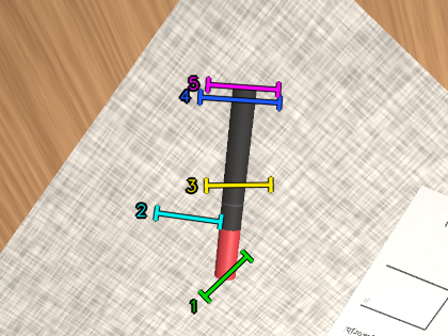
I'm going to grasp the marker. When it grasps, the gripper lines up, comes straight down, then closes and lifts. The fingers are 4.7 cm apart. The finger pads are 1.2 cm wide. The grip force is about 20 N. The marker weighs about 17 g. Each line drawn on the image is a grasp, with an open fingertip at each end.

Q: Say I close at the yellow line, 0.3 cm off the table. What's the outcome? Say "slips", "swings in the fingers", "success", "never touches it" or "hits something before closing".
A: success
